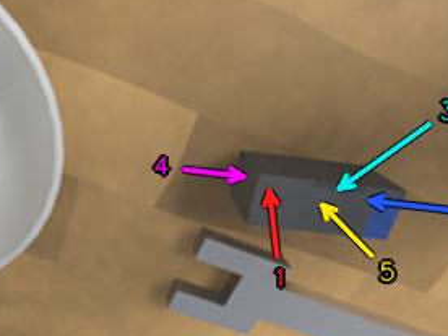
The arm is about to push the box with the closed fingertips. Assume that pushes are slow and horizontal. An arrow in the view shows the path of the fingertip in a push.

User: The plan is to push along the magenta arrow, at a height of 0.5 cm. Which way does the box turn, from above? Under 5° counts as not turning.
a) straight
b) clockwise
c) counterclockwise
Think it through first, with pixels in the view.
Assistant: The push goes from (184, 169) to (243, 176).
In the view, it goes mostly right.
The center of mass is at (310, 193). Projected to the push's height, it's at (301, 183).
The push's line passes through the center of mass.
Pushing right, through the center of mass, slides it with almost no turn.
Answer: a
